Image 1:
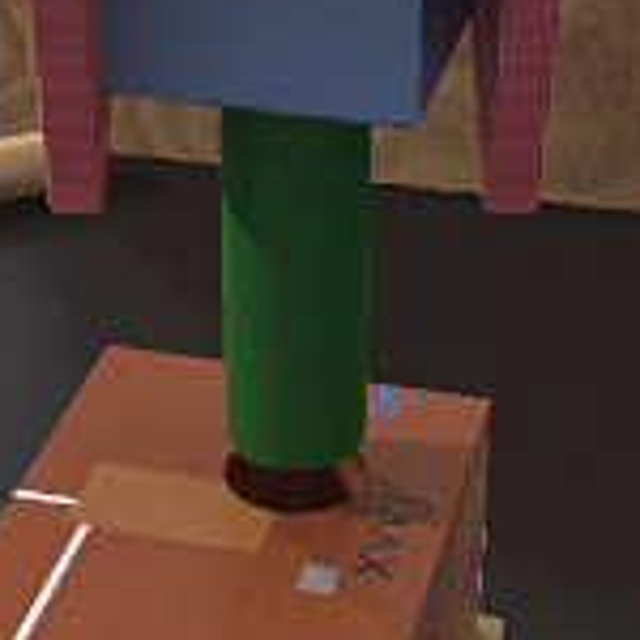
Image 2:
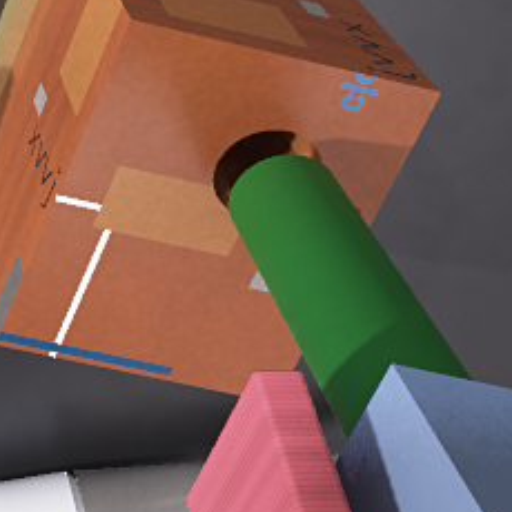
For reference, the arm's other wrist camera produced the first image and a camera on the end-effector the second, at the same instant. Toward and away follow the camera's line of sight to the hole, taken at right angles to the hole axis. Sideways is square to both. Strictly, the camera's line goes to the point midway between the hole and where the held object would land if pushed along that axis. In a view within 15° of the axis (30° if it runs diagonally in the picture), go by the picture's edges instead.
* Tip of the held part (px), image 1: [295, 429]
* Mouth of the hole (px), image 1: [295, 471]
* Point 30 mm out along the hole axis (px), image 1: [295, 77]
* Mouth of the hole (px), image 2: [267, 175]
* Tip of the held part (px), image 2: [283, 199]
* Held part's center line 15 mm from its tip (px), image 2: [363, 333]
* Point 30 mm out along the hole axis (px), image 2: [445, 472]
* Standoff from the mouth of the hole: 3.4 mm
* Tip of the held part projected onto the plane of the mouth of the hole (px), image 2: [267, 174]
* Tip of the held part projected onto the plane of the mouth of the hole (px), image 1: [295, 470]
